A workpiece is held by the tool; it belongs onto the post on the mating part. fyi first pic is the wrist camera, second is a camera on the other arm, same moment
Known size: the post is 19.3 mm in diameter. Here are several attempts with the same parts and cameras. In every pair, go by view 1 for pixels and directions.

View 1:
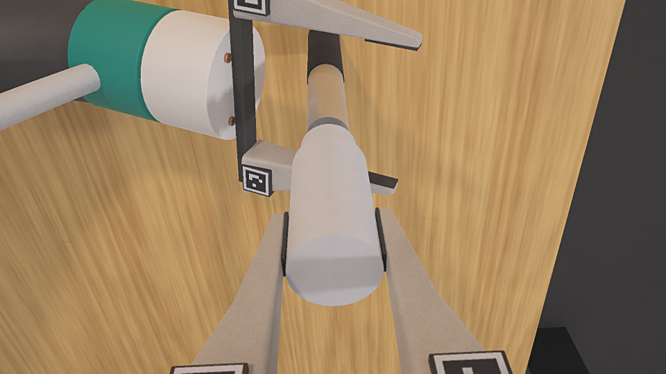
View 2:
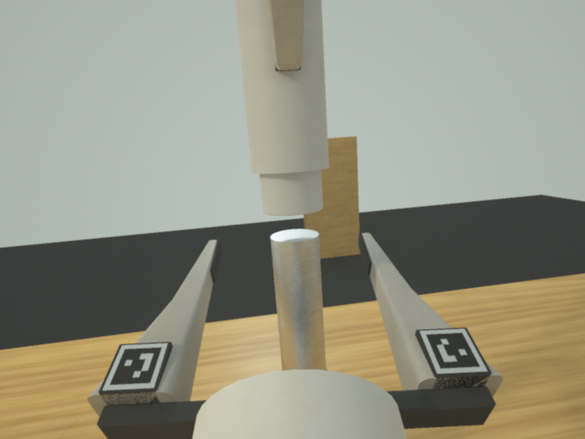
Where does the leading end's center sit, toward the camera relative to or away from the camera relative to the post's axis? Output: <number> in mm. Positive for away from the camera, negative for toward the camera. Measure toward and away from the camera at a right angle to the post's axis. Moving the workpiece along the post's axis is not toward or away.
0.0
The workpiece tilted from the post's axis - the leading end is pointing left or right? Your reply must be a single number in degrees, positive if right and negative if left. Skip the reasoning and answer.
0
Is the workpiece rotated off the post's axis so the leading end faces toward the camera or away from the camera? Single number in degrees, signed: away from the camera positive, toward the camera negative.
0
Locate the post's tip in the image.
[328, 136]
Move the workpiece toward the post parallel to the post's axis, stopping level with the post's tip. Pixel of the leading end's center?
[328, 136]
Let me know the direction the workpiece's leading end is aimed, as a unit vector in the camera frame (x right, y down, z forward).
[-0.04, -0.57, 0.82]

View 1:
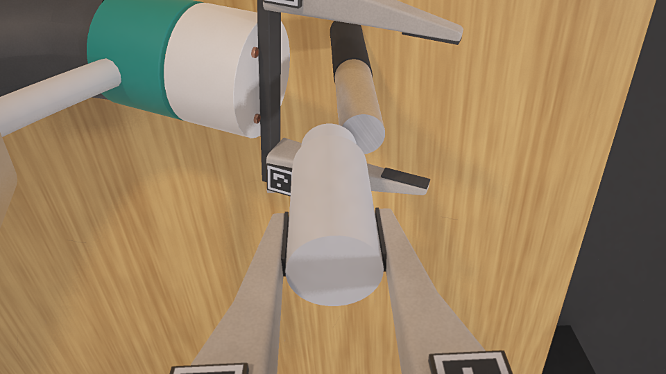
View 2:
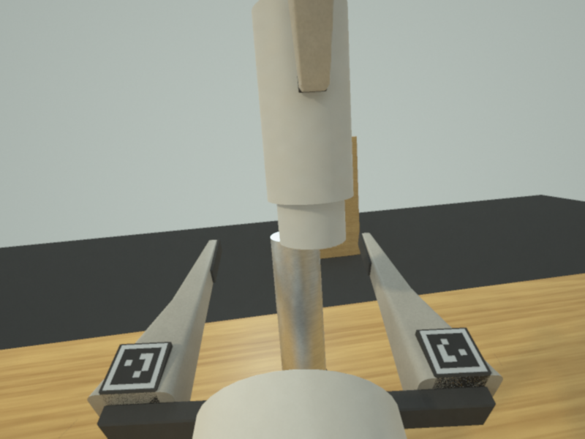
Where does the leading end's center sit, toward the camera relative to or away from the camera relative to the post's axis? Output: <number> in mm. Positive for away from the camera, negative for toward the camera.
3.9
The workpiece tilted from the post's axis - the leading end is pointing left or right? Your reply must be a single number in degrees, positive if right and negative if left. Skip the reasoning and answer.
0
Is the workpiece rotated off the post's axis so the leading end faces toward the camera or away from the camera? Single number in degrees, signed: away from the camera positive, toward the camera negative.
0
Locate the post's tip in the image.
[362, 134]
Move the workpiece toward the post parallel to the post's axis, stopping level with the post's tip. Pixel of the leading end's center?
[328, 146]
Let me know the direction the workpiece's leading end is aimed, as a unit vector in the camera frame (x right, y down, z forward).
[-0.04, -0.57, 0.82]

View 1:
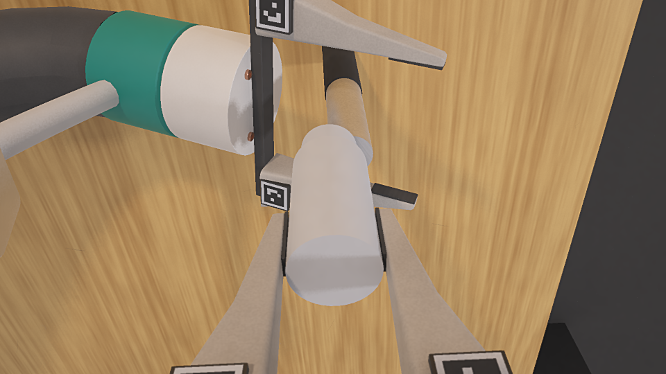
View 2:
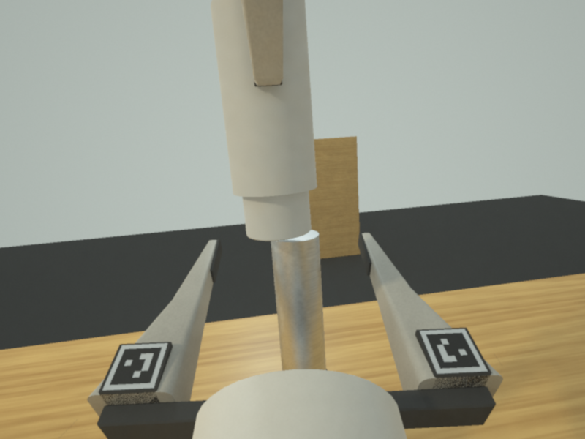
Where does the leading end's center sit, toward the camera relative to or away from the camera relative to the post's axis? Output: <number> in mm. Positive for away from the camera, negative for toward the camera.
-7.1
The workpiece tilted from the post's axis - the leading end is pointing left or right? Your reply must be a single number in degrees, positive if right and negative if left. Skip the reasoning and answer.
0
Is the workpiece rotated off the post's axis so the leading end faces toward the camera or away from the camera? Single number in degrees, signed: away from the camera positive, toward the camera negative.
1
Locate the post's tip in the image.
[351, 155]
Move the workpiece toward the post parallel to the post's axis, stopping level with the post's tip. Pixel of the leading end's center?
[328, 143]
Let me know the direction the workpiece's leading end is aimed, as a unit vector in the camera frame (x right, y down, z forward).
[-0.03, -0.57, 0.82]

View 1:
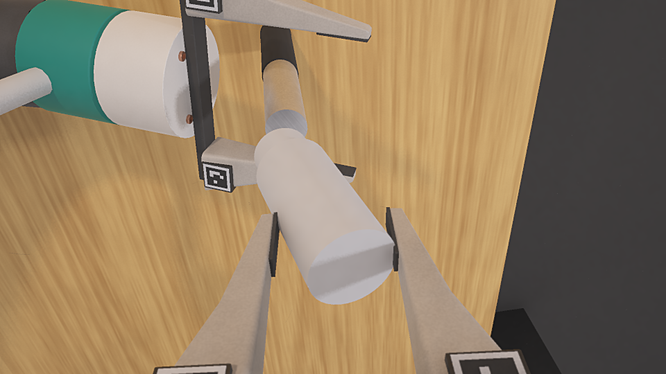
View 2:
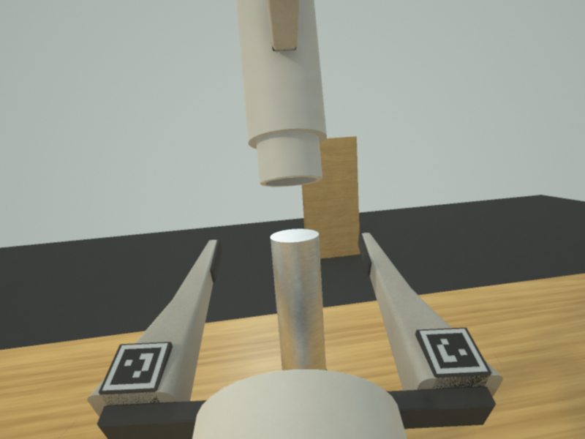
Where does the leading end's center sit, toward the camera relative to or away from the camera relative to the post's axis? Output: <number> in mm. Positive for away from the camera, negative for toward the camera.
-0.2
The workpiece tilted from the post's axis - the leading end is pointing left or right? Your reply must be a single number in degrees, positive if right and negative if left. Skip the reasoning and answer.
-15
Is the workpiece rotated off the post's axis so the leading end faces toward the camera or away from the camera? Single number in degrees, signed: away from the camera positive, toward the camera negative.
-1
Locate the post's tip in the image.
[286, 128]
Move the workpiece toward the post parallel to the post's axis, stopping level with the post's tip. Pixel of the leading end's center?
[279, 128]
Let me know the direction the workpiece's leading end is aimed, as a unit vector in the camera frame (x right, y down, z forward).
[-0.38, -0.53, 0.76]
